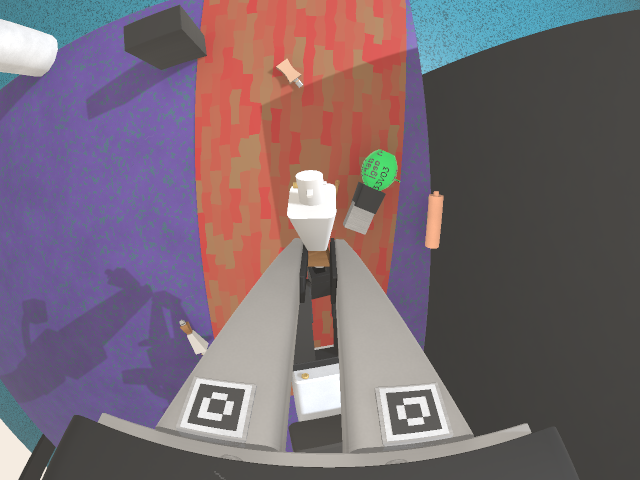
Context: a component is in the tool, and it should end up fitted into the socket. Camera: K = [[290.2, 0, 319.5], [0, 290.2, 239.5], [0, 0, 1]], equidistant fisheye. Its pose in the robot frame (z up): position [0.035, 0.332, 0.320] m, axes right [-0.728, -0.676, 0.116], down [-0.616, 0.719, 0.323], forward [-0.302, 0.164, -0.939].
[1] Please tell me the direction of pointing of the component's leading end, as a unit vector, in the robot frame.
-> [-0.65, 0.51, -0.57]
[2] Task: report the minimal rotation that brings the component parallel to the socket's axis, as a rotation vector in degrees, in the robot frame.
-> [2, -2, -4]
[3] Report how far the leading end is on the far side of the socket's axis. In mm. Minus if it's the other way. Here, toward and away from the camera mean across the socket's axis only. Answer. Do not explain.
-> -3.3
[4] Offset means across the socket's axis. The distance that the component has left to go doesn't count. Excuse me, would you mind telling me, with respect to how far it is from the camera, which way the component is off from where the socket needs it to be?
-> Too near the camera
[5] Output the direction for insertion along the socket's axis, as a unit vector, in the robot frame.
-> [-0.60, 0.57, -0.56]
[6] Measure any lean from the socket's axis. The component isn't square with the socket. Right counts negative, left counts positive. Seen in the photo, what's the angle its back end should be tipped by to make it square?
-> -4°
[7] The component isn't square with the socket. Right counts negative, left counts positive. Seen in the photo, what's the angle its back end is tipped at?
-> 4°
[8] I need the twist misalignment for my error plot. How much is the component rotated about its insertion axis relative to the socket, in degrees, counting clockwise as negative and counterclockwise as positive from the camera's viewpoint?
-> -17°
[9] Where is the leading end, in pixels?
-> [319, 265]
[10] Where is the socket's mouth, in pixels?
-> [319, 268]
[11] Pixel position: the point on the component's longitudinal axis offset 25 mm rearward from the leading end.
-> [316, 239]
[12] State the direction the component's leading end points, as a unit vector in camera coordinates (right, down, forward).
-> [0.06, 0.58, 0.81]
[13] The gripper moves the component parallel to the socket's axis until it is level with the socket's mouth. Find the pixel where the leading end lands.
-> [319, 273]
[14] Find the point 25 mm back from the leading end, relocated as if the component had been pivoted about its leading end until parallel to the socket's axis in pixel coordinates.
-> [320, 238]
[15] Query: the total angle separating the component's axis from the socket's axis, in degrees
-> 4°
